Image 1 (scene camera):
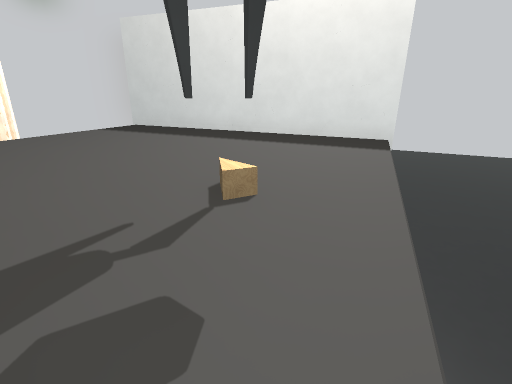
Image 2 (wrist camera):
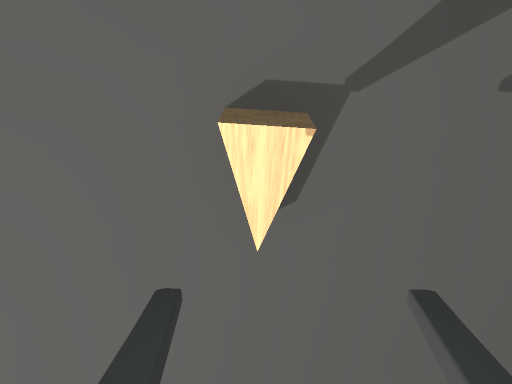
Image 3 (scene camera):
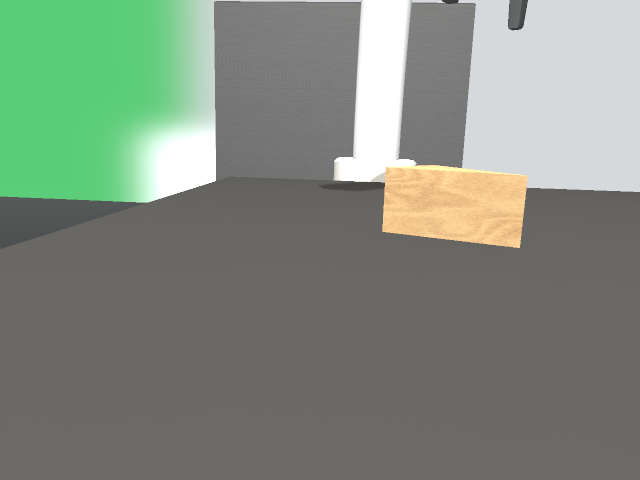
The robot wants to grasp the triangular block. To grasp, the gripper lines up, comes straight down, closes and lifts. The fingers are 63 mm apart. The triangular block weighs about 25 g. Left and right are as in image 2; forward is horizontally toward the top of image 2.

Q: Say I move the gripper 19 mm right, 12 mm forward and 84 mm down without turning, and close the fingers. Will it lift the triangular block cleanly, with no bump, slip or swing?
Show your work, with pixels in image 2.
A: Open fingertips: (252, 158) and (385, 159)
Their height above the table: 18 mm
Way in: a finger hits the triangular block at (251, 163).
Answer: No

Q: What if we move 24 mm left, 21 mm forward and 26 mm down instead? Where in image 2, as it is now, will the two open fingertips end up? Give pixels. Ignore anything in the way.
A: (118, 188) and (314, 188)
